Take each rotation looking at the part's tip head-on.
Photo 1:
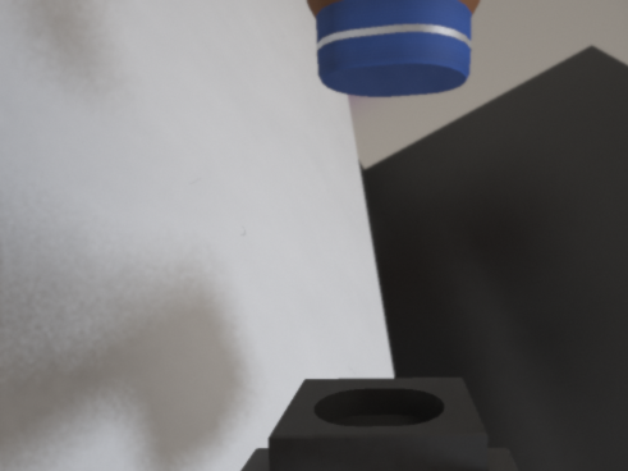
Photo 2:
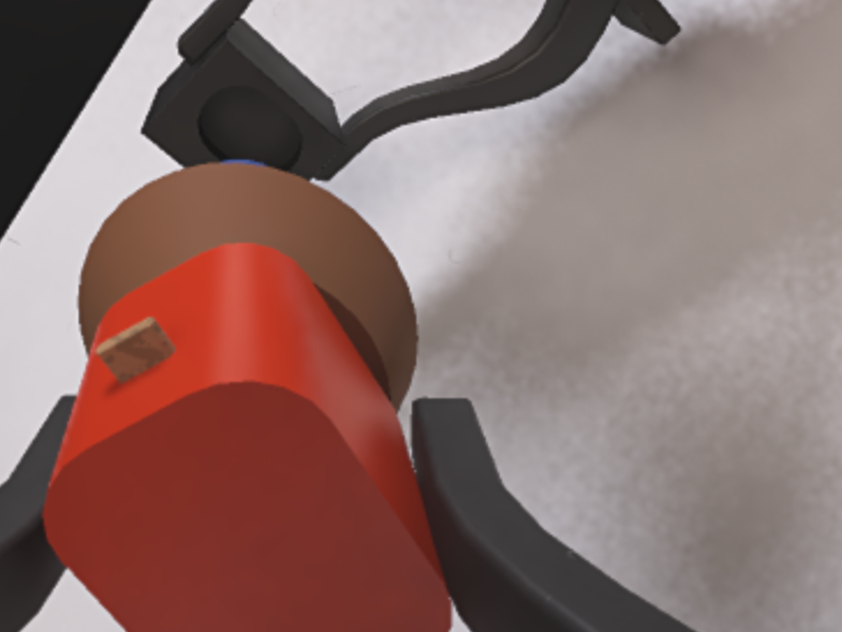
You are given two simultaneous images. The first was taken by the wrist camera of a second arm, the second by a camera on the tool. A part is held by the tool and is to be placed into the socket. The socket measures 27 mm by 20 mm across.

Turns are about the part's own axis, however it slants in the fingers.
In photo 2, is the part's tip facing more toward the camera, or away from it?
away

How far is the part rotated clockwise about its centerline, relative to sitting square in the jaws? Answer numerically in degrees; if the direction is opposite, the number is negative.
30
